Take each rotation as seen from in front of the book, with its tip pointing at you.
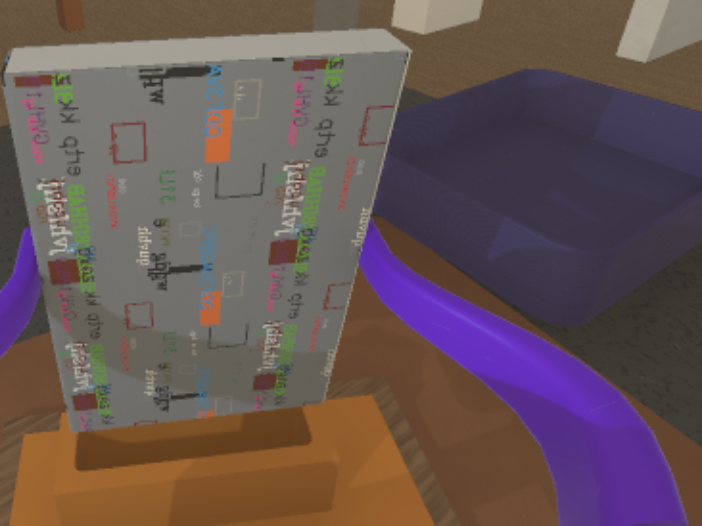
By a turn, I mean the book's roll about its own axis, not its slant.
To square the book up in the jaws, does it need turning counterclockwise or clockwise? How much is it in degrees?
counterclockwise, 3°

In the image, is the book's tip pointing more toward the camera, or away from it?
away
